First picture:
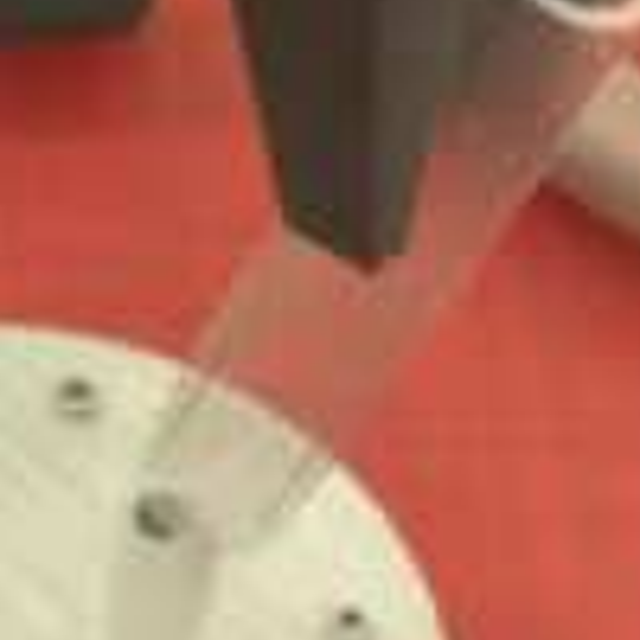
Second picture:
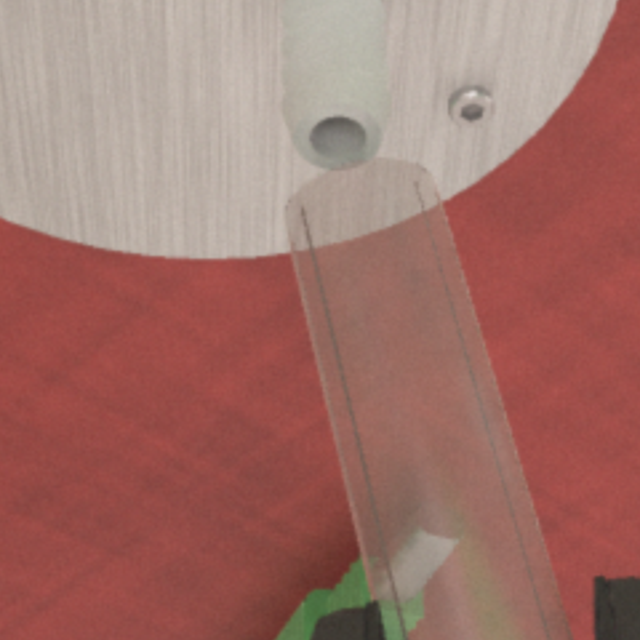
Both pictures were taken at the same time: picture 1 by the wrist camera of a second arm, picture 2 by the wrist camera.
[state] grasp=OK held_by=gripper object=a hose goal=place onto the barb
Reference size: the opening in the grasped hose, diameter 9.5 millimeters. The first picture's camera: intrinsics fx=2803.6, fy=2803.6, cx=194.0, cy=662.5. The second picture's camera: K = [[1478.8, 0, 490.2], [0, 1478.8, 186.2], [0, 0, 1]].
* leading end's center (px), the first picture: [210, 488]
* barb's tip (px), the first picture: [161, 516]
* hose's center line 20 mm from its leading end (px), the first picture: [324, 317]
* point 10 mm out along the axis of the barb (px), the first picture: [171, 427]
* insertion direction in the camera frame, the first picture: [-0.08, 0.59, 0.80]
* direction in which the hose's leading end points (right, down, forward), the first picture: [-0.38, 0.53, 0.76]
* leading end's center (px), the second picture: [360, 201]
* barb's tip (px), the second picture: [338, 137]
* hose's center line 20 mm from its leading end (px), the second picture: [420, 427]
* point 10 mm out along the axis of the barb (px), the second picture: [341, 224]
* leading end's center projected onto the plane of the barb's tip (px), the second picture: [358, 164]
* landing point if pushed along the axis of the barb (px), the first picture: [205, 526]

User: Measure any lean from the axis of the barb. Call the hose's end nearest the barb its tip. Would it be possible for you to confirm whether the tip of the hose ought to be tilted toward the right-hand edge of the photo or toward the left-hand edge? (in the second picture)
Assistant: It ought to be tilted toward the right-hand edge.

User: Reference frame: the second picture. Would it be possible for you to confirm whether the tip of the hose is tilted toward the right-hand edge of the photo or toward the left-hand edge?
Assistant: It is tilted toward the left-hand edge.

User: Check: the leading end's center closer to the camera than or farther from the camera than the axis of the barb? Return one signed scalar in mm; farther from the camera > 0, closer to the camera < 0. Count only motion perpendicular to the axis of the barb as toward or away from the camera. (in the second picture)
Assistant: 3

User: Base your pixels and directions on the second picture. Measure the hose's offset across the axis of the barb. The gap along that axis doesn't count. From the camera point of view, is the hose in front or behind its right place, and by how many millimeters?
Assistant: Behind, 3 mm

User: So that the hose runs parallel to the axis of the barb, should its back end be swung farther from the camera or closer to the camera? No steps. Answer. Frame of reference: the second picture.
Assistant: closer

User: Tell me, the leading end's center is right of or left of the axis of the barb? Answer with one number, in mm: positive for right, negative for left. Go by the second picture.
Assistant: 2

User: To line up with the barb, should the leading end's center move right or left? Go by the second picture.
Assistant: left

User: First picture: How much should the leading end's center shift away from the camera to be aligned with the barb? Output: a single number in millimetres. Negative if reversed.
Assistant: 0
